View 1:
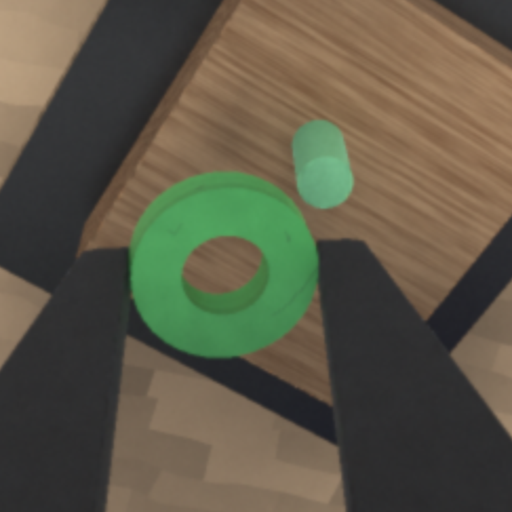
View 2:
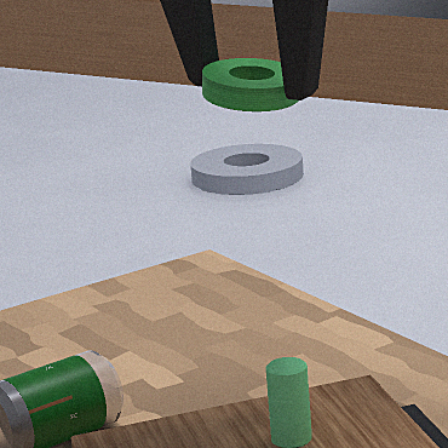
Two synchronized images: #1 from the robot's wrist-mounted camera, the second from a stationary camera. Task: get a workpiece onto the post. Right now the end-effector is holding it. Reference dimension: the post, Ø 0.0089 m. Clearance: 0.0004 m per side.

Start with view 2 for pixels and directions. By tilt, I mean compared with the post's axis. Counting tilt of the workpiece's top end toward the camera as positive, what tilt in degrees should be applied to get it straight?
-4°
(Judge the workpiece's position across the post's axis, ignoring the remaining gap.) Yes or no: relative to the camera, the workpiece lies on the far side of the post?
Yes
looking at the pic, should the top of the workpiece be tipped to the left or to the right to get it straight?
left
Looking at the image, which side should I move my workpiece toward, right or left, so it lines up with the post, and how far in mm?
Right, 3.1 mm
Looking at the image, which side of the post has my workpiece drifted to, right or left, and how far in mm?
Left, 3.1 mm
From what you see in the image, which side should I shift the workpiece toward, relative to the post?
The right
